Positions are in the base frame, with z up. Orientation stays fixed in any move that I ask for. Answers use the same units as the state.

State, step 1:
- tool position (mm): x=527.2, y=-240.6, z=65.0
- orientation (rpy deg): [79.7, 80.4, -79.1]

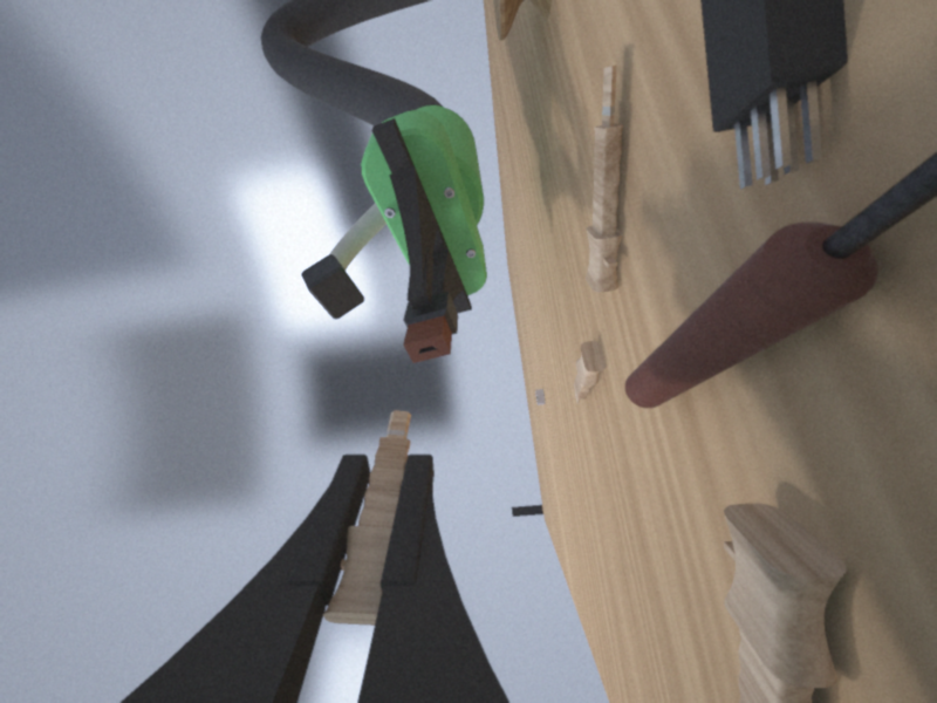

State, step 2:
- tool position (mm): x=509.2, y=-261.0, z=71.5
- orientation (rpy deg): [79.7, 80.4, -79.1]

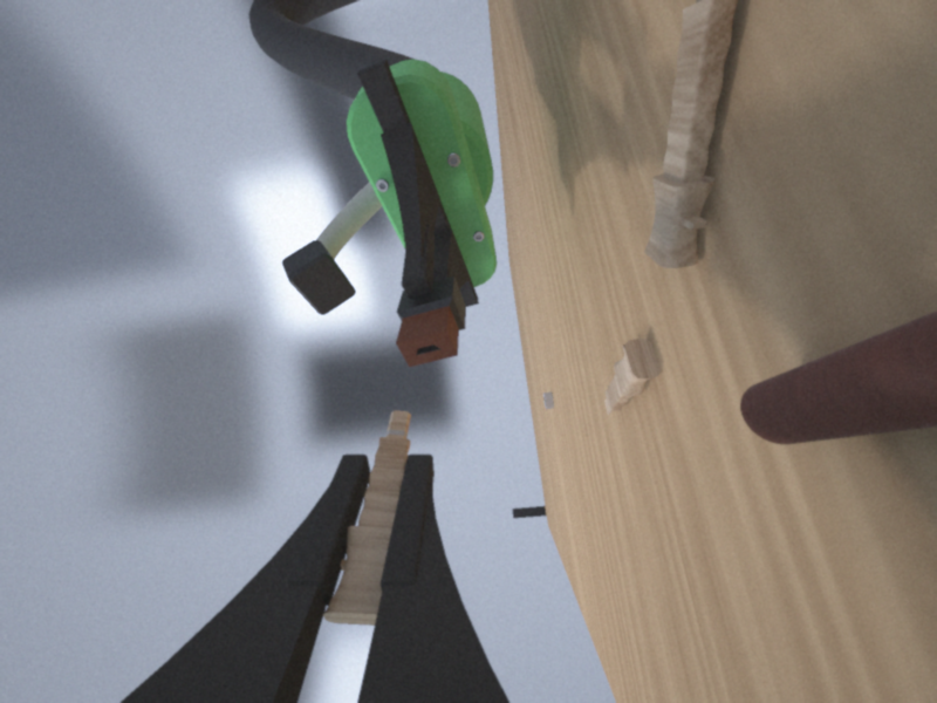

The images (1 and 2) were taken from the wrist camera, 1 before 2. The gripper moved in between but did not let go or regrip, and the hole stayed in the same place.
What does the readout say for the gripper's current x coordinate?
509.2 mm
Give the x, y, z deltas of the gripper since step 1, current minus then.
x=-18.0, y=-20.4, z=6.5
